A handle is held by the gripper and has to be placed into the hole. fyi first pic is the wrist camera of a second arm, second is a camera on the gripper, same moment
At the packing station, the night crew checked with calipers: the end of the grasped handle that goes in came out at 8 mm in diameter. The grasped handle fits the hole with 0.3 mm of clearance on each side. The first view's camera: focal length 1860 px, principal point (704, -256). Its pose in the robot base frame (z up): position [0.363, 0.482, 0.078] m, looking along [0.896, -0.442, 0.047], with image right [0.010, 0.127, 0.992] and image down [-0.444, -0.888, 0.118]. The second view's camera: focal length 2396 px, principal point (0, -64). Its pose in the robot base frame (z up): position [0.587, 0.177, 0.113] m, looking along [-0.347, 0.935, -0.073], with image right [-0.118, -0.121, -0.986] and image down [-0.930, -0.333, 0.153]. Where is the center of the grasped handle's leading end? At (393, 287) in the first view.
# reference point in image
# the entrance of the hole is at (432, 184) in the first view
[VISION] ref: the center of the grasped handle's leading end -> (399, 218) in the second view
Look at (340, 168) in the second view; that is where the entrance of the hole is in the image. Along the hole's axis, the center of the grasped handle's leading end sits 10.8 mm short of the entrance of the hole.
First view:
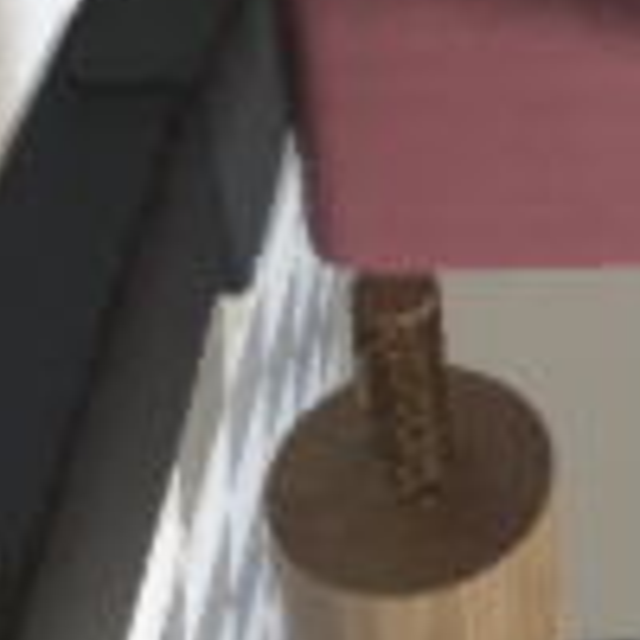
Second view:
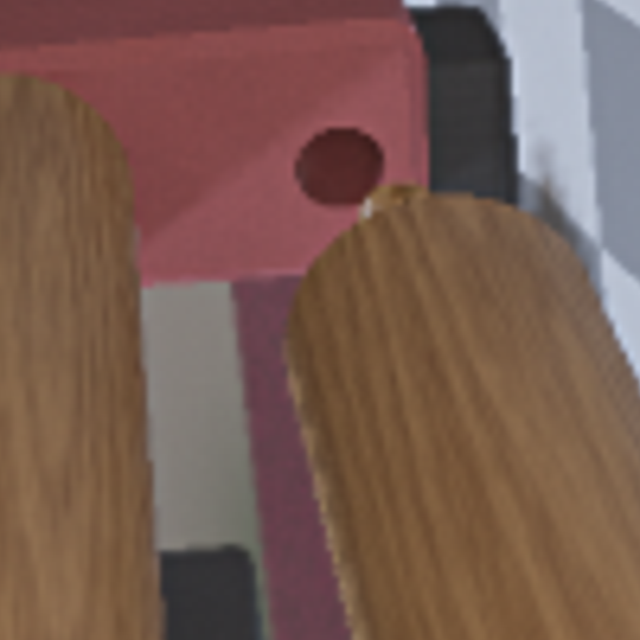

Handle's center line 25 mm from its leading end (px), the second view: (448, 354)
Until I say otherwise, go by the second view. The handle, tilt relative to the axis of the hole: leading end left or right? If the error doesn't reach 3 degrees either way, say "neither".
neither
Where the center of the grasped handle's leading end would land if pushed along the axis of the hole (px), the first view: (382, 185)
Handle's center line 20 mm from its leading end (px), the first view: (409, 455)
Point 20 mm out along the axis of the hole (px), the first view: (449, 366)
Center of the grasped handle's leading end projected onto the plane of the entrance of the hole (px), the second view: (383, 165)
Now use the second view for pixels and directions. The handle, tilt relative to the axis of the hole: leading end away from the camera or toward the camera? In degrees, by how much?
Away, 1 degree
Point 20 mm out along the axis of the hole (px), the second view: (367, 268)
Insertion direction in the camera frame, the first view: [-0.01, -0.90, -0.44]
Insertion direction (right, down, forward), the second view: [0.01, -0.35, 0.94]
